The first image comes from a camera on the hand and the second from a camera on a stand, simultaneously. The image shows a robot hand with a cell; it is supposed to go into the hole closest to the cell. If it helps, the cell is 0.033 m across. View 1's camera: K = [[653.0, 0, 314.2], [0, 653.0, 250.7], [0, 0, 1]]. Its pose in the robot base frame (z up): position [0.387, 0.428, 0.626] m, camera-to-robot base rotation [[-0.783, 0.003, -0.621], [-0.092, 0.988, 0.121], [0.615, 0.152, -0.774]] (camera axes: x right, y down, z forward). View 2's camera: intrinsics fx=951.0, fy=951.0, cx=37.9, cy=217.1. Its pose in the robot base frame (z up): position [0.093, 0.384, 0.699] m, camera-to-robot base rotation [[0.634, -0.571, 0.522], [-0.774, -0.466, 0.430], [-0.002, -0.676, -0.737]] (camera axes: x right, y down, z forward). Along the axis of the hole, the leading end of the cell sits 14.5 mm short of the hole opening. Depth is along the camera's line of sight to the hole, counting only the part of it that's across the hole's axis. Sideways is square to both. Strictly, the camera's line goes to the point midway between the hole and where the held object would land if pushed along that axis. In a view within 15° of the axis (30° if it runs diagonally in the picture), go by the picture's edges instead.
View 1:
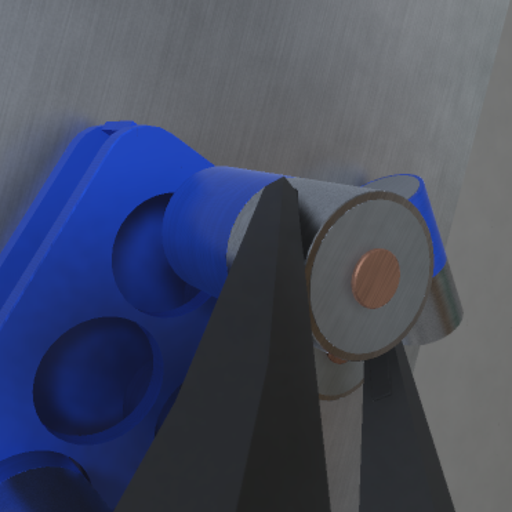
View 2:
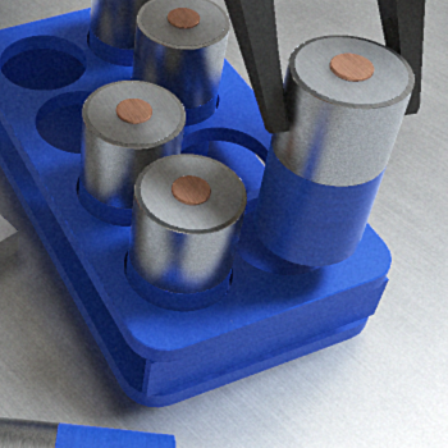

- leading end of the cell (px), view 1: (220, 229)
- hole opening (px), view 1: (173, 255)
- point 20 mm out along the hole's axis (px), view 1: (209, 268)
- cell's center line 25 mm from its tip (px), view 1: (271, 245)
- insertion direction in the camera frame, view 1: [-0.61, -0.15, 0.77]
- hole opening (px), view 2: (280, 234)
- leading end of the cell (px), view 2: (306, 227)
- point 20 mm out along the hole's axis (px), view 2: (291, 192)
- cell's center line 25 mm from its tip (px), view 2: (323, 168)
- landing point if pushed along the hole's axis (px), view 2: (297, 257)
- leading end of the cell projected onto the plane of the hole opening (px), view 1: (194, 222)

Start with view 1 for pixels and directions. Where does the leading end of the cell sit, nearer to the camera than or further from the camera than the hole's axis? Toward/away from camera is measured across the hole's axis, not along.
further

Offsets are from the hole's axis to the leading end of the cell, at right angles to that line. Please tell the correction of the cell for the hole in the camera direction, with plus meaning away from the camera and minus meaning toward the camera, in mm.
-3 mm

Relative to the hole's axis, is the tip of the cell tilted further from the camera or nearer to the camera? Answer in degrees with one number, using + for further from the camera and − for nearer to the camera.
1

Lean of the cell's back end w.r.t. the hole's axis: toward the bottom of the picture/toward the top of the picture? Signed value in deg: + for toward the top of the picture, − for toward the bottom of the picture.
-2

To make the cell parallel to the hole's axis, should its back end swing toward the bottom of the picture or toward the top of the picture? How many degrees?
2 deg up

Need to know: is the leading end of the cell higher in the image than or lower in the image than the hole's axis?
higher

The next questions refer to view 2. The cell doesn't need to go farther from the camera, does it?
Yes, it does.

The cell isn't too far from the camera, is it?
No, it isn't.
